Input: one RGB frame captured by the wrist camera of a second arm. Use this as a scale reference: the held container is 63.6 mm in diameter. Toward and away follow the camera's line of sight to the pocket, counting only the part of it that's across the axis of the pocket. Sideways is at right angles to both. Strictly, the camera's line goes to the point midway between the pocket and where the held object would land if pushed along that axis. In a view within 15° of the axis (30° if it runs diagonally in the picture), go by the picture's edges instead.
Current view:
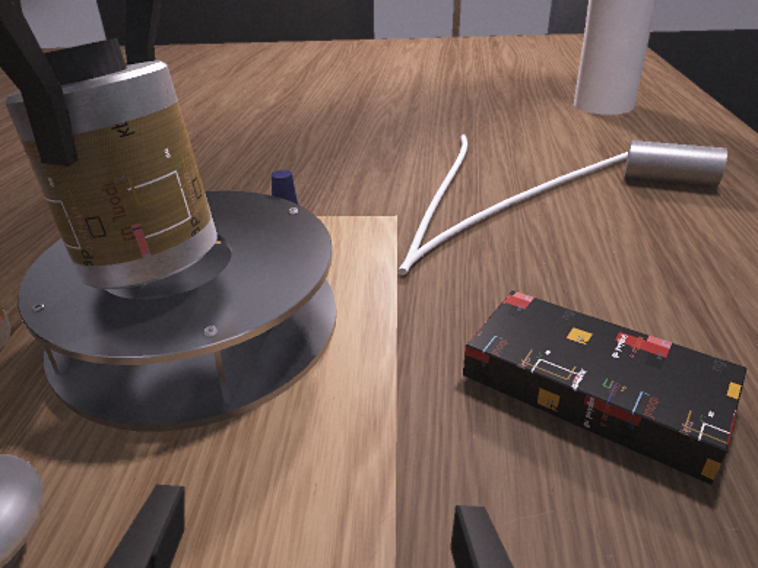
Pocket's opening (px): [166, 260]
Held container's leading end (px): [150, 256]
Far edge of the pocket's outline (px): [158, 232]
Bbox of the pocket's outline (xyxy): [97, 228, 231, 299]
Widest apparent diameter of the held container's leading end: 134 px
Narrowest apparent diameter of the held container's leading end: 45 px
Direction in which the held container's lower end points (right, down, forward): [0.19, 0.89, 0.41]
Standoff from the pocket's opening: 11.5 mm
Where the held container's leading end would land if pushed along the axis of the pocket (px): [156, 277]

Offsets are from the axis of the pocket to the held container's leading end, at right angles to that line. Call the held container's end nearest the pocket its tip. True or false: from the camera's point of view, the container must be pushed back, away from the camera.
True

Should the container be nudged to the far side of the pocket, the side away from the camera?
Yes

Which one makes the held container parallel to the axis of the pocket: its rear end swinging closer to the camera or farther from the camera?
Closer

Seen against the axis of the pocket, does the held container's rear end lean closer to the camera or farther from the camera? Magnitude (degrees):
8 deg farther

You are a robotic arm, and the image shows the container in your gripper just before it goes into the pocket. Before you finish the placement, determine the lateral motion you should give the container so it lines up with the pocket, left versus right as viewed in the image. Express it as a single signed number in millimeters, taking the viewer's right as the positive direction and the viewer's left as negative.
+6.4 mm
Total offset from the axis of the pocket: 14.8 mm
